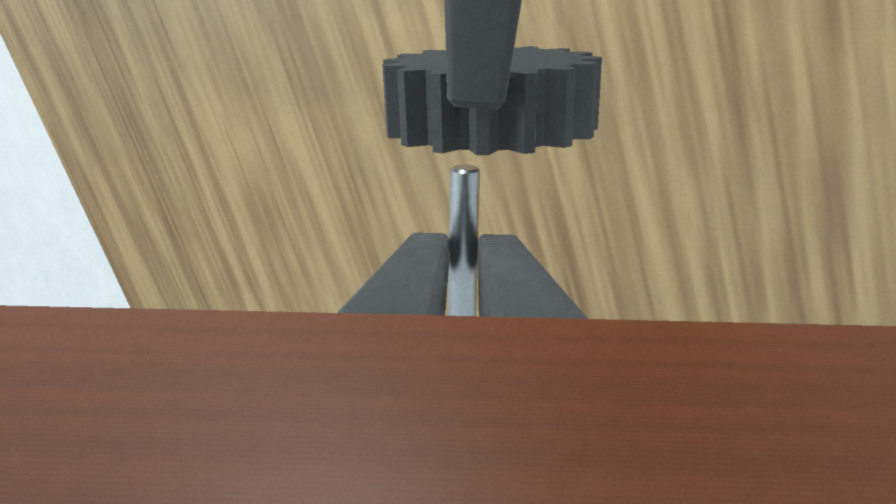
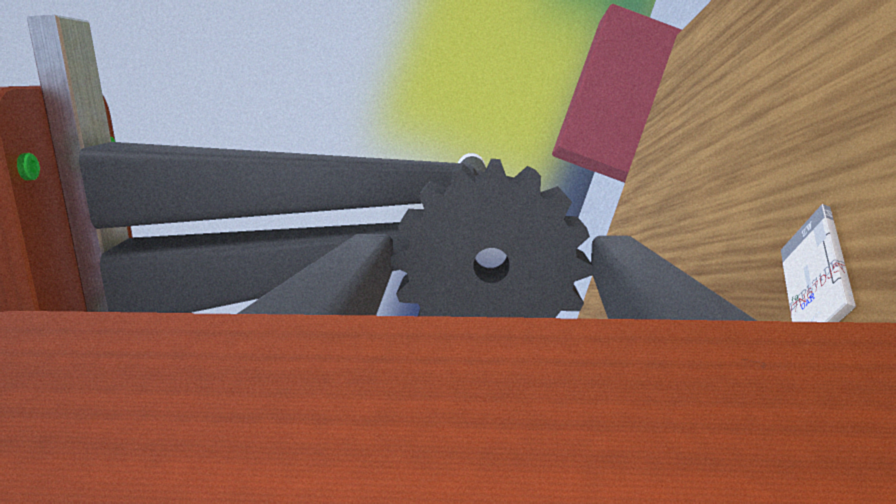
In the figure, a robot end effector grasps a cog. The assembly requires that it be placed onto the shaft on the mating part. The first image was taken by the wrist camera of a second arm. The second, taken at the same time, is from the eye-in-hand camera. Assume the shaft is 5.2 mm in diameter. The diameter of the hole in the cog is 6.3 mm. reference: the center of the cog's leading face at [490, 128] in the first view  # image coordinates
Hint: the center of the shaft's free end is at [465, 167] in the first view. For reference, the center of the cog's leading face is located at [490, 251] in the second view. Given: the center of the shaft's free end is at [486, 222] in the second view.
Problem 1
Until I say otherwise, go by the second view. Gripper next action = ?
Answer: Swing the cog's rear end 3° to the right, pivoting on its leading end. Shift the cog 4.2 mm toward the top of the picture. Then slide it straight on.
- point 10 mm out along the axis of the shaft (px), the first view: [466, 108]
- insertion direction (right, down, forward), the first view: [-0.01, 0.94, 0.35]
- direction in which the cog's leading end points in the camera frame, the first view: [0.03, 0.92, 0.39]
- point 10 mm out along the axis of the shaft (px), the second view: [489, 234]
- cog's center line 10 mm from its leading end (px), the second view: [491, 263]
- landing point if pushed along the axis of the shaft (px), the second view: [488, 243]
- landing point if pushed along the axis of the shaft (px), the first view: [489, 167]
